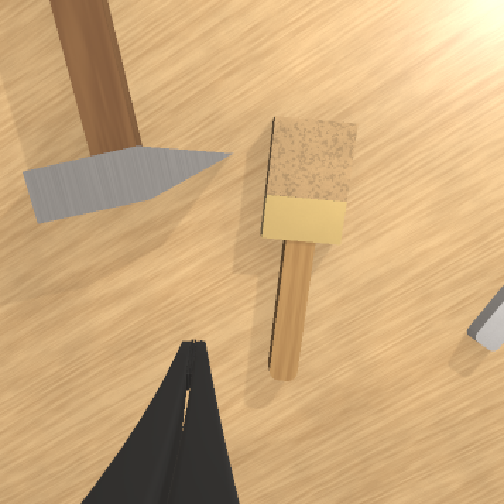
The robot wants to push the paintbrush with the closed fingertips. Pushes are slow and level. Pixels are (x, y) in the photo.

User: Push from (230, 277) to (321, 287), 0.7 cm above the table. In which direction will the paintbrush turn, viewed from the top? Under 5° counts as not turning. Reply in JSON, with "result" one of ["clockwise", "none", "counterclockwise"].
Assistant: {"result": "counterclockwise"}
